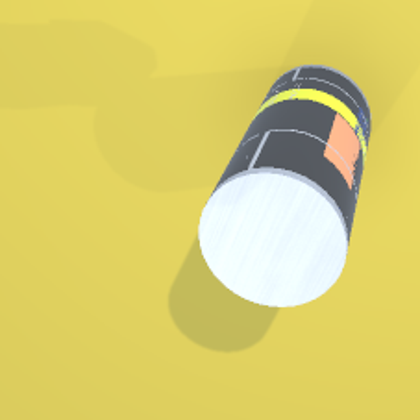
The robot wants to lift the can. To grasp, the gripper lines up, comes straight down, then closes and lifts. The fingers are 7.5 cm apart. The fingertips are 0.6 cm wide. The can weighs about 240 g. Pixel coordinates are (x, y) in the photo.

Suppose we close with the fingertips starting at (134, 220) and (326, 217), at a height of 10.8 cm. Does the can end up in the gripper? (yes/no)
no
